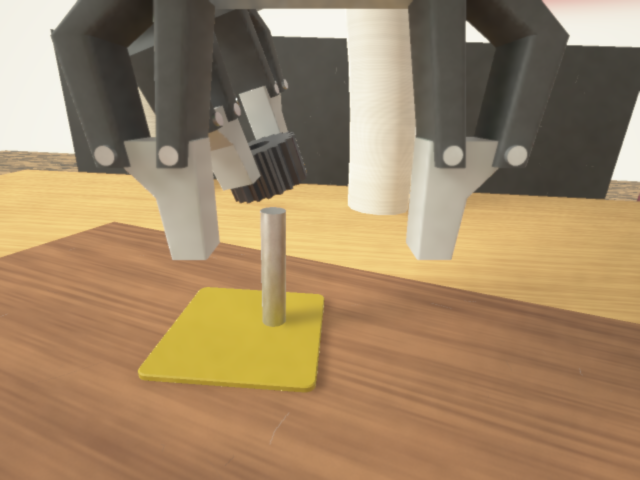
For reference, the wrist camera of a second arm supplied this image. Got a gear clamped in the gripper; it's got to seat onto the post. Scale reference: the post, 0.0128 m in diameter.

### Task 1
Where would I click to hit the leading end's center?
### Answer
[271, 185]
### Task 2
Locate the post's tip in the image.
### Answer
[273, 210]
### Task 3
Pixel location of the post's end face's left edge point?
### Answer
[260, 210]
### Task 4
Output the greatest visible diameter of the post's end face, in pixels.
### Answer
26
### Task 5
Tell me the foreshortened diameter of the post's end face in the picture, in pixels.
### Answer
7
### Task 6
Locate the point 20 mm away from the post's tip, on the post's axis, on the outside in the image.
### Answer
[272, 170]
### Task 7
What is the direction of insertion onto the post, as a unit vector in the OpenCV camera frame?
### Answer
[-0.04, 0.93, 0.35]
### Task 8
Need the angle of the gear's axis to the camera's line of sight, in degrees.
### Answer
74
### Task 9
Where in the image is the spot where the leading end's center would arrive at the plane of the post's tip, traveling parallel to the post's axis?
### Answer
[271, 210]
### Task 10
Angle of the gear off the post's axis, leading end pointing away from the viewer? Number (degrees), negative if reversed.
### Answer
5
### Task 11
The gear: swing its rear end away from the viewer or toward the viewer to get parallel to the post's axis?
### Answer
away
